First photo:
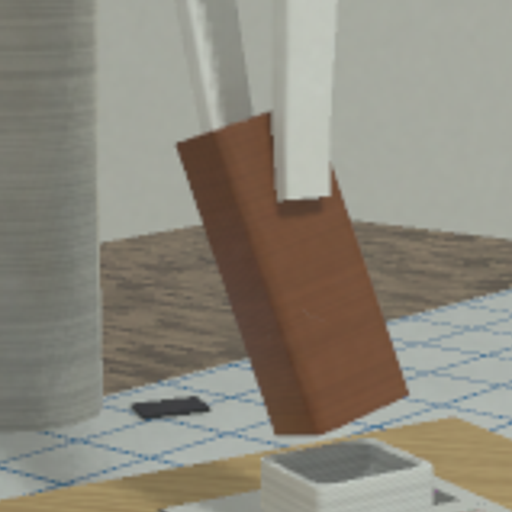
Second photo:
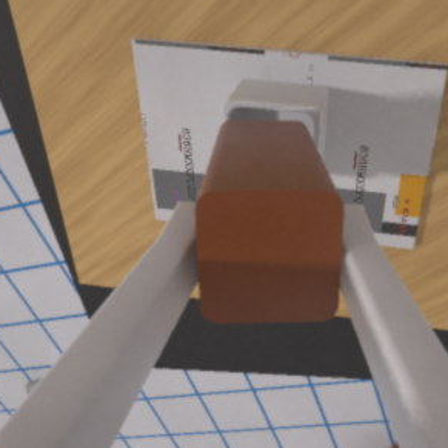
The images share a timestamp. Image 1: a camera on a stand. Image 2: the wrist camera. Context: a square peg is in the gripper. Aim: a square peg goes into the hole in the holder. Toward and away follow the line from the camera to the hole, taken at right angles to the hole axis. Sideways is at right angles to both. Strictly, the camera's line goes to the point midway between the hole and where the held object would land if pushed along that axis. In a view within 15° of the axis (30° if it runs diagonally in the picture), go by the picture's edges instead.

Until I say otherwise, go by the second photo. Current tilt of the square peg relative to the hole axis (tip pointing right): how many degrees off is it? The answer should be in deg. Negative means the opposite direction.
-6

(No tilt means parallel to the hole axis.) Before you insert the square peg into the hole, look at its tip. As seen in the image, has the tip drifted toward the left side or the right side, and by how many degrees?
The left side, 6 degrees

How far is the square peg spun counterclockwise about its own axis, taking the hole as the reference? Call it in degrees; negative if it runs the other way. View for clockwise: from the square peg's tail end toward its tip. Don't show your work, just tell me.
+1

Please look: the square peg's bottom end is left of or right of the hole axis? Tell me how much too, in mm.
0 mm

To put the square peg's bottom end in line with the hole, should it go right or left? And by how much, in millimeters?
0 mm

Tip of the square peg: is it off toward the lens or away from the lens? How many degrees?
Away from the lens, 17°

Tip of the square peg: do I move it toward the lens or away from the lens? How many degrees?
Toward the lens, 17°

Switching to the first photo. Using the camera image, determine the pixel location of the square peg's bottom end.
(342, 414)

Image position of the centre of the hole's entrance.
(345, 460)

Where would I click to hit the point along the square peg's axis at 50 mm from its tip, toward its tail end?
(288, 258)

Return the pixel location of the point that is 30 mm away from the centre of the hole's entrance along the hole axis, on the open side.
(344, 363)

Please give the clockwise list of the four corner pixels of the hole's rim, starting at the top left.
(269, 457), (367, 439), (423, 464), (322, 484)

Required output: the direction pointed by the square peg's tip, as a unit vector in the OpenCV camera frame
[0.32, 0.95, 0.04]

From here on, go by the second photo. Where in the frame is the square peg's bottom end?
(264, 163)

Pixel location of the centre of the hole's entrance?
(271, 150)

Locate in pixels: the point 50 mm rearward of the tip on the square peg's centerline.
(266, 203)

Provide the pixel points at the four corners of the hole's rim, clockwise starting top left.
(228, 106), (314, 114), (310, 190), (231, 182)

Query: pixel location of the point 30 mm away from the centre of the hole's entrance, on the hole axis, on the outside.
(255, 185)

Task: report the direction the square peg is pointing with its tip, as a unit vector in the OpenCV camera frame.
[-0.08, -0.38, 0.92]

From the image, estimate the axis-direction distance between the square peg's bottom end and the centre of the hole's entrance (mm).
14 mm

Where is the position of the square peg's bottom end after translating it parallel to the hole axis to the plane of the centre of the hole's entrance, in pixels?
(271, 148)

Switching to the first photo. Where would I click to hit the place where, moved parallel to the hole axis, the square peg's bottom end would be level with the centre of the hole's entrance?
(342, 461)
